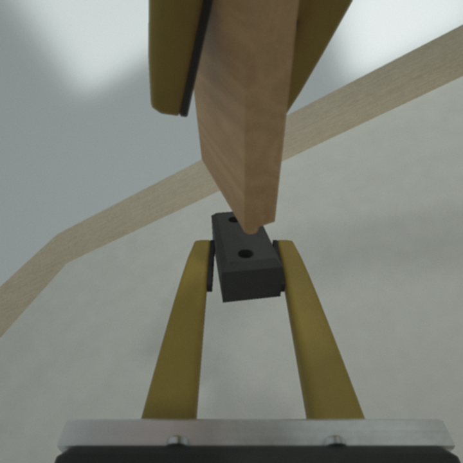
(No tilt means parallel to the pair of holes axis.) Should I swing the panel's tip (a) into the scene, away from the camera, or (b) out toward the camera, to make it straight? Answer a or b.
b
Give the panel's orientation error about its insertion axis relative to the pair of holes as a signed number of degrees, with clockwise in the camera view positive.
-14°
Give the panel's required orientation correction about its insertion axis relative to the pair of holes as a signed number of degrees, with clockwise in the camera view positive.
14°
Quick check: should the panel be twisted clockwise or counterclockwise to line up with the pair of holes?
clockwise
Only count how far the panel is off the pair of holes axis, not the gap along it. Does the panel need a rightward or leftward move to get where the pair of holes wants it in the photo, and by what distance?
Rightward, 1.7 mm
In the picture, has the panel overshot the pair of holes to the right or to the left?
It has overshot to the left.
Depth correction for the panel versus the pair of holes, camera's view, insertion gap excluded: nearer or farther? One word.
farther
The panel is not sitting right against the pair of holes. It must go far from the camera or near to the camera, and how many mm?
Far from the camera, by 6.8 mm.
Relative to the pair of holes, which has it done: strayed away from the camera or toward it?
toward
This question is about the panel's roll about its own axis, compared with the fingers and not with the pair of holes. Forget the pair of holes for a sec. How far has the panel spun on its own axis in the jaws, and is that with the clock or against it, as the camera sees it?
3 degrees against the clock
